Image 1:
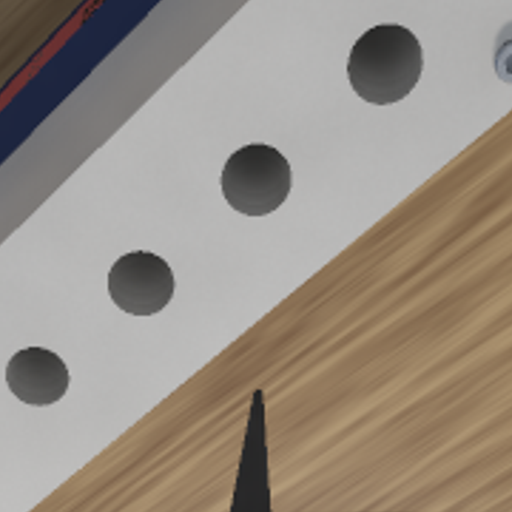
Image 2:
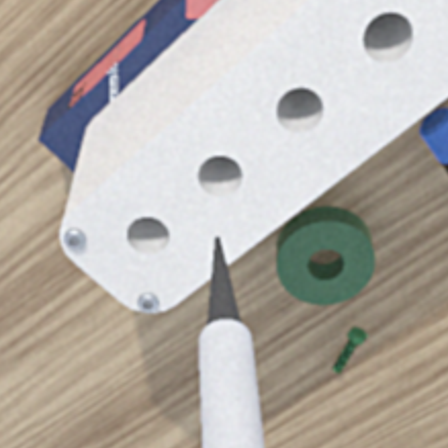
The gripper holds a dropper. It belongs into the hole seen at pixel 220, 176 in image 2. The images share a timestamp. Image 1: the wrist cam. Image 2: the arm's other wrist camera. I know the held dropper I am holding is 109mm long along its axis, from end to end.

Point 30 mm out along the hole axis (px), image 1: (261, 264)
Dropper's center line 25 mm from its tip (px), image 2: (222, 305)
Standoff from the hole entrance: 44.9 mm
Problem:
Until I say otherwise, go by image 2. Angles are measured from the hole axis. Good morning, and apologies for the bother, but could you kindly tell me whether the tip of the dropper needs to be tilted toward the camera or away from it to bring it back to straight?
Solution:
Toward
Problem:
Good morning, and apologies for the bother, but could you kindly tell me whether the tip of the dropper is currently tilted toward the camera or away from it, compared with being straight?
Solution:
Away
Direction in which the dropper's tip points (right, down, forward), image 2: [-0.03, -0.62, 0.78]
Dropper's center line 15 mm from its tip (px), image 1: (253, 461)
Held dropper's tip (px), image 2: (217, 239)
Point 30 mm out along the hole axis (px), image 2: (217, 246)
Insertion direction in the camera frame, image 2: [0.02, -0.69, 0.72]
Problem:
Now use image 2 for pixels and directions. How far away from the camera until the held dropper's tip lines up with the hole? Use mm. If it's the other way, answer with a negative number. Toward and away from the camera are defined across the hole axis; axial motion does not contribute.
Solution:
+11.1
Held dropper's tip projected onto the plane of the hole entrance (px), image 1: (251, 253)
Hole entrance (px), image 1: (256, 180)
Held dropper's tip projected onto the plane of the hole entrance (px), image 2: (221, 131)
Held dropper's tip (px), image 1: (258, 393)
